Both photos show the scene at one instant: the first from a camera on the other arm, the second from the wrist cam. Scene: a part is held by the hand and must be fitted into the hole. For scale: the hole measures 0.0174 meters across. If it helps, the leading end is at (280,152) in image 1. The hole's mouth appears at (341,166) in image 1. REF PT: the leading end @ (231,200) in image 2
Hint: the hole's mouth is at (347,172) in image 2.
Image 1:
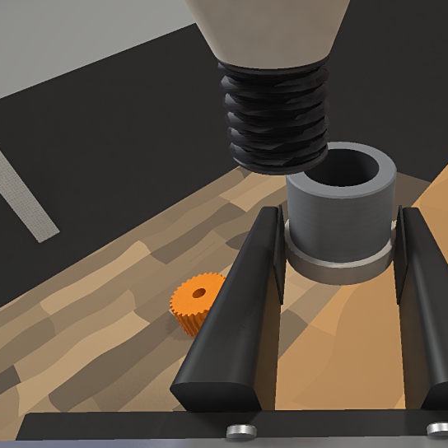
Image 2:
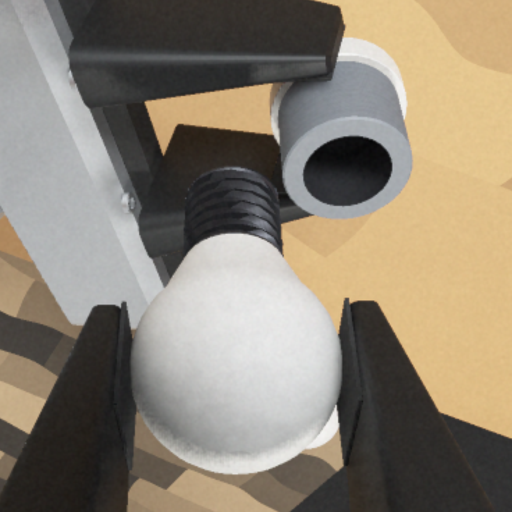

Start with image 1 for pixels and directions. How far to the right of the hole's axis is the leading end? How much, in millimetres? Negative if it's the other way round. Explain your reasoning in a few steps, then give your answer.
Leading end at (280,152), hole at (341,166)
Gap along the axis ≈ 14.6 mm
Pushed straight in, it lands at (286,221)
Its miss has a component of 56.1 px to the left
Scale that way ≈ 4.8 px/mm
Offset = 56.1 / 4.8 = 11.7 mm
So: -11.7

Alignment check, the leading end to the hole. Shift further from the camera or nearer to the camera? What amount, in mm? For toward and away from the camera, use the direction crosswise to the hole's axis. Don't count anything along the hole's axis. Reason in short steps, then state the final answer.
Image 1: leading end at (280,152), hole at (341,166)
Image 2: leading end at (231,200), hole at (347,172)
Let g be the gap along the axis, d the offset away from image 1's camera, and s the offset to the right in image 1
s ≈ -11.7 mm
In image 1 it looks 2.2 mm out along the axis: 0.87 g + 0.49 d + 0.03 s = 2.2
In image 2 it looks -20.7 mm across the axis (right is positive): 1.0 d + 0.01 s = -20.7
Solving: g = 14.5 mm, d = -20.6 mm
So: further, 20.6 mm

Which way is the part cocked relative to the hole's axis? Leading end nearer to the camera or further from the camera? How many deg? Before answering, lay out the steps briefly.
If it were straight, the part would be seen about 62° from end-on
It's seen about 62° from end-on
Its rear end leans 62 - 62 = 0°
So: 0°

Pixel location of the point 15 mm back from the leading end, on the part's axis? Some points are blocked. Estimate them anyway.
(273,63)

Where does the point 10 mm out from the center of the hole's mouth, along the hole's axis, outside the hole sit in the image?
(341,125)

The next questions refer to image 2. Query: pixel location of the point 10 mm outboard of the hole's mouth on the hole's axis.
(353,207)

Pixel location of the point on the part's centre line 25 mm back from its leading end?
(234,308)

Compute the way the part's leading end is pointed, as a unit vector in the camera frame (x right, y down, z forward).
[-0.02, -0.80, 0.60]

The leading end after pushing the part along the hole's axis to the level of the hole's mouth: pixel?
(230,147)

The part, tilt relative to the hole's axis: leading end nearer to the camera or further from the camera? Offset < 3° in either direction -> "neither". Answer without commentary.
neither
